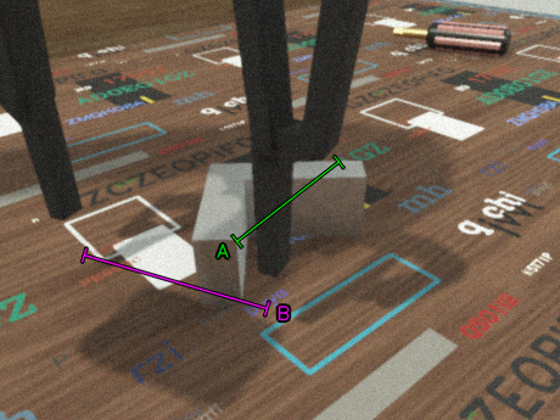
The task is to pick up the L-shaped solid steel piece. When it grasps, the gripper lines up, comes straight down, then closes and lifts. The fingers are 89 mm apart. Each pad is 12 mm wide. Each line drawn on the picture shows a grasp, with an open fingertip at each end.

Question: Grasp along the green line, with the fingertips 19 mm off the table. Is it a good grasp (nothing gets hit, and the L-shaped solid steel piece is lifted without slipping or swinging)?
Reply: No.
